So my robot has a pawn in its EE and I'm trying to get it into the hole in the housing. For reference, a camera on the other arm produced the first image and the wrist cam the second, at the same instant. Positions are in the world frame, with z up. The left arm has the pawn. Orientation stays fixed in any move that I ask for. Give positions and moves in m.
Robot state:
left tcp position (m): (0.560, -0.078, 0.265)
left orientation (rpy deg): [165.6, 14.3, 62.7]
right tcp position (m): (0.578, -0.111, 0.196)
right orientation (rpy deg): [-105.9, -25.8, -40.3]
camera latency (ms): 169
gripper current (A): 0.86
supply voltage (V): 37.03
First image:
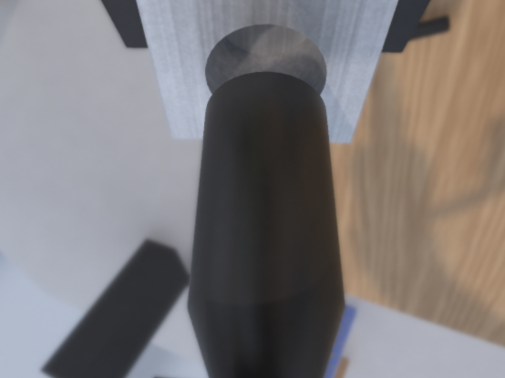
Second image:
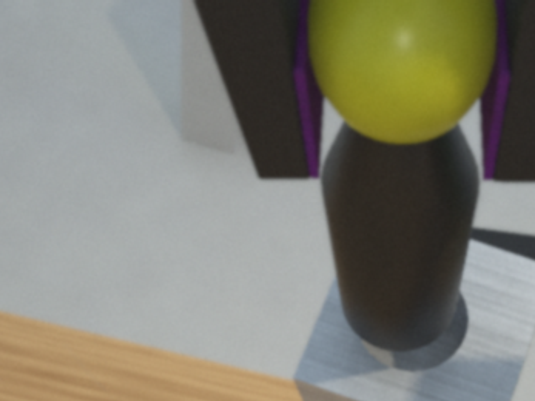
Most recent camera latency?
169 ms

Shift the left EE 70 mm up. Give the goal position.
(0.560, -0.078, 0.335)
